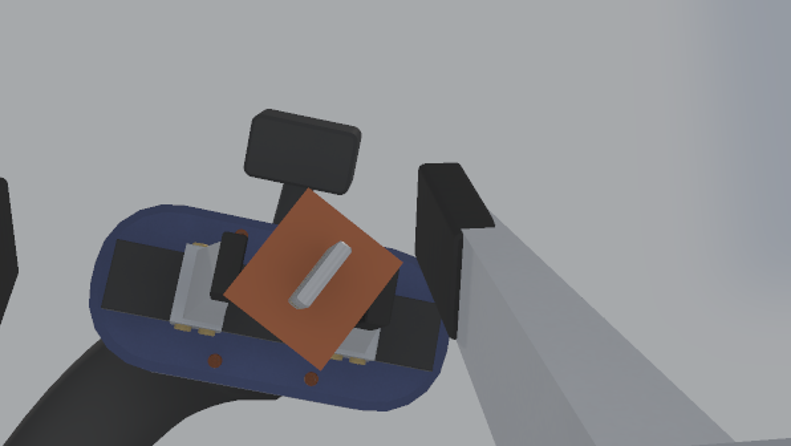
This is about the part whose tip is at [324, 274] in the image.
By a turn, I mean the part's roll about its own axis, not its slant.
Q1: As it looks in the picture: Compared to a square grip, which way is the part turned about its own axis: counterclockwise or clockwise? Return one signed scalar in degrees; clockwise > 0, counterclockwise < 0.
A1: 27
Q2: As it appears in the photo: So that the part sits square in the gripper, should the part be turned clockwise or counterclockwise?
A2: counterclockwise
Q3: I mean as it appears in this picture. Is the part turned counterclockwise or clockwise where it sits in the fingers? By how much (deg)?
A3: 27 deg clockwise
